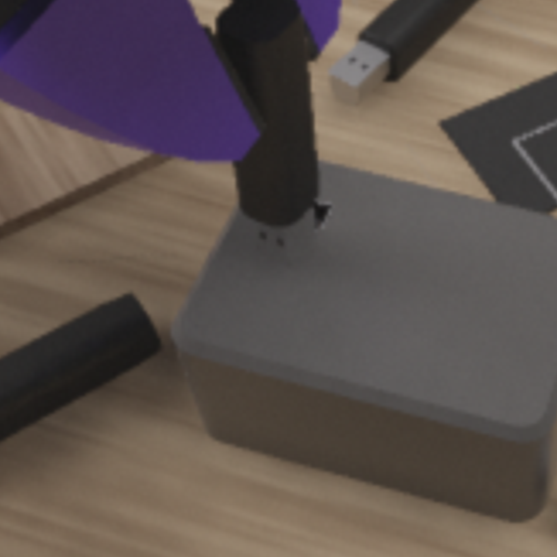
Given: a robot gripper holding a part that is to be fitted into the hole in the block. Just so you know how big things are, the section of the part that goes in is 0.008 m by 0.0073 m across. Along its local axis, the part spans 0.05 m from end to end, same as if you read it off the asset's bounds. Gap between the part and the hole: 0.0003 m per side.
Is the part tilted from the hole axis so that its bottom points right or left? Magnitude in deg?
Left, 3°

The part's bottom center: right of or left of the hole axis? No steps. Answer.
Left

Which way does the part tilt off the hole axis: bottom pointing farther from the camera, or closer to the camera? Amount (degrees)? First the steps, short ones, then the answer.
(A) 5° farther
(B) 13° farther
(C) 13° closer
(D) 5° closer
If it were straight, the part would be seen about 38° from end-on
It's seen about 43° from end-on
Its tail end leans 43 - 38 = 5° farther from the camera, so its bottom points closer to the camera
Answer: D

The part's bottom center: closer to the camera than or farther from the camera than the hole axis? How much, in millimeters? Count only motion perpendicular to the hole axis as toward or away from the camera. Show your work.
Bottom at (286, 248), hole at (301, 216)
Gap along the axis ≈ 0.6 mm
Pushed straight in, it lands at (286, 250)
Its miss has a component of 30.5 px closer to the camera
Scale that way ≈ 4.43 px/mm
Offset = 30.5 / 4.43 = 6.9 mm
Answer: Closer, 6.9 mm

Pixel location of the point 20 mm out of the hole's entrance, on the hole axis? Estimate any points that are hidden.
(288, 142)

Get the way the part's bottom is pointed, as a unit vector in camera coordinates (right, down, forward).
[-0.06, 0.65, 0.76]

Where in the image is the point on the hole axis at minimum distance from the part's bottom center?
(301, 214)

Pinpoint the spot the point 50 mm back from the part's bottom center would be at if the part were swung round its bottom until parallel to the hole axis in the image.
(245, 41)
